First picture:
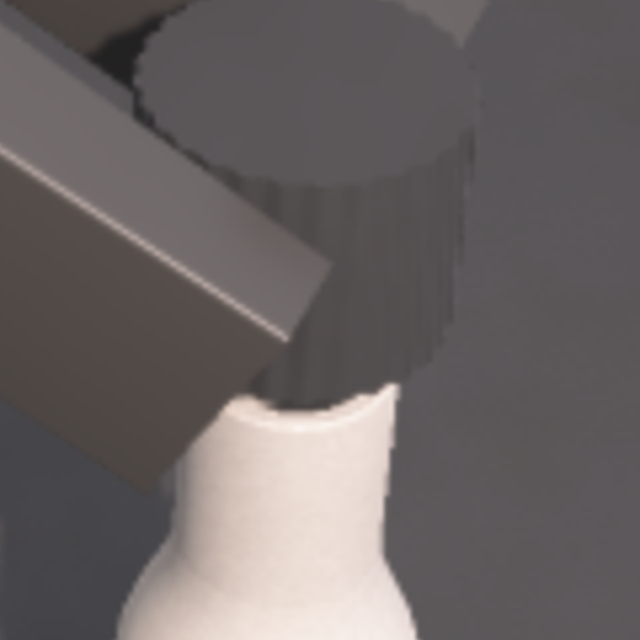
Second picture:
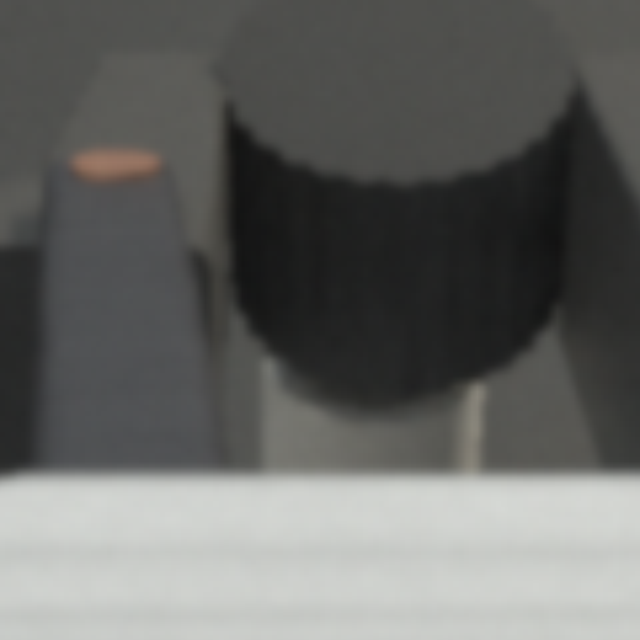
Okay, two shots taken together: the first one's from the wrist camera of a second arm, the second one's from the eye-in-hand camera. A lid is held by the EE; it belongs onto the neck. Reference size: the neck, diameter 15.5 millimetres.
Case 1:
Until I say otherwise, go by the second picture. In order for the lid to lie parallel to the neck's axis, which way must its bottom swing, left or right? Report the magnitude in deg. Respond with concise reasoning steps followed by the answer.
Bottom at x=396, y=278
10 mm back along its center line: x=396, y=169
If it were straight, that would be at x=400, y=169
The difference has a component of 4.0 px left
At about 15.15 px/mm, that's 4.0 / 15.15 = 0.3 mm
Its rear end leans asin(0.3 / 10) = 2° that way, so its bottom points right
Answer: Left, 2°
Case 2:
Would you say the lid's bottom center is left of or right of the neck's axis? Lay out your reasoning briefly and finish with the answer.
Bottom at x=396, y=278, neck at x=374, y=345
Gap along the axis ≈ 6.5 mm
Pushed straight on, it lands at x=393, y=345
Its miss has a component of 19.4 px right
Scale that way ≈ 14.25 px/mm
Offset = 19.4 / 14.25 = 1.4 mm
Answer: Right
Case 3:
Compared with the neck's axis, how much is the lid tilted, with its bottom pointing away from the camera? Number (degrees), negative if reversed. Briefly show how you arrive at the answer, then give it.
If it were straight, the lid would be seen about 46° from end-on
It's seen about 46° from end-on
Its rear end leans 46 - 46 = 0°
Answer: 0
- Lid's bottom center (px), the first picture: x=288, y=295
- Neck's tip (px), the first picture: x=290, y=352
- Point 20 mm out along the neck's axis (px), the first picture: x=307, y=135
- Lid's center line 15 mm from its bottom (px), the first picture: x=303, y=126
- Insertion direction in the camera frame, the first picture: [0.04, 0.76, 0.65]
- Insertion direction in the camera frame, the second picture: [-0.01, 0.73, 0.69]
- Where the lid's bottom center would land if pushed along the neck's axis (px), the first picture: x=283, y=363
